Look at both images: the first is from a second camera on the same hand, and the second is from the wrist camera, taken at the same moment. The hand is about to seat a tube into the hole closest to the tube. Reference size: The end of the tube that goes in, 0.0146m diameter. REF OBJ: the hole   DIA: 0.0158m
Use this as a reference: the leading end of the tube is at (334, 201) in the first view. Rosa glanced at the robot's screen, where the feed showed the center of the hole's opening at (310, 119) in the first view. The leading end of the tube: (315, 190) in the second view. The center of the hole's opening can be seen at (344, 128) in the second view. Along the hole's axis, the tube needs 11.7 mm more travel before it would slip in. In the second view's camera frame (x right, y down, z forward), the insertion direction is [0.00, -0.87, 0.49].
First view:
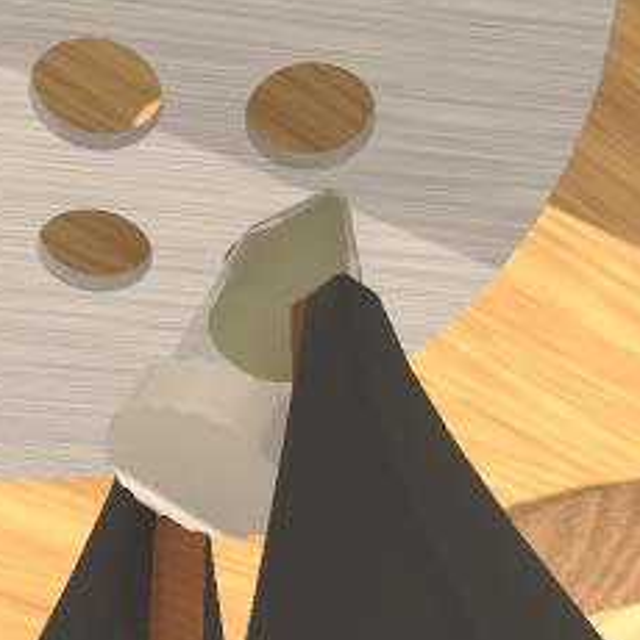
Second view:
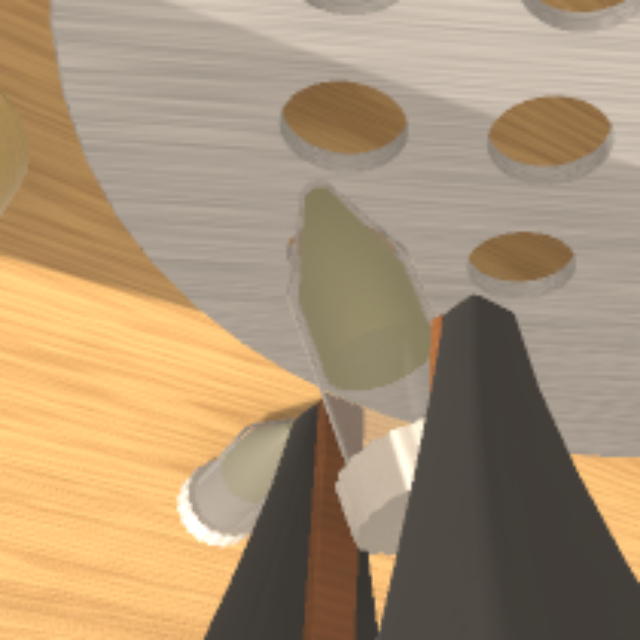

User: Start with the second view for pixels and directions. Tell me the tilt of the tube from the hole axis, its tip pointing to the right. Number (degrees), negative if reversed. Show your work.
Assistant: Tip at (315, 190)
30 mm back along its center line: (400, 408)
If it were straight, that would be at (298, 416)
The difference has a component of 101.7 px to the right
At about 9.67 px/mm, that's 101.7 / 9.67 = 10.5 mm
Its rear end leans asin(10.5 / 30) = 20° that way, so its tip points to the left
Answer: -20
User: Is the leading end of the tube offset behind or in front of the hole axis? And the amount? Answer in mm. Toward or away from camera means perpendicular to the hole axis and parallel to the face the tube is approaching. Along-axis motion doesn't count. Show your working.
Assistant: The second view: tip at (315, 190), hole at (344, 128)
The first view: tip at (334, 201), hole at (310, 119)
Let g be the gap along the axis, d the offset away from the second view's camera, and s the offset to the right in the second view
s ≈ -2.9 mm
In the second view it looks 7.2 mm out along the axis: 0.73 g + 0.69 d + 0.01 s = 7.2
In the first view it looks 9.3 mm out along the axis: 0.61 g - 0.76 d - 0.2 s = 9.3
Solving: g = 11.8 mm, d = -2.0 mm
Answer: 2.0 mm in front
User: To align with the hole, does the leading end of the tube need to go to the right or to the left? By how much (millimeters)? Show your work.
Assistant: Tip at (315, 190), hole at (344, 128)
Gap along the axis ≈ 11.7 mm
Pushed straight in, it lands at (321, 115)
Its miss has a component of 24.2 px to the left
Scale that way ≈ 8.32 px/mm
Offset = 24.2 / 8.32 = 2.9 mm
Answer: 2.9 mm right
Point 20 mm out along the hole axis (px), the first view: (315, 236)
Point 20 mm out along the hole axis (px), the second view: (336, 260)
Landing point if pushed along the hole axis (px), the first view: (330, 135)
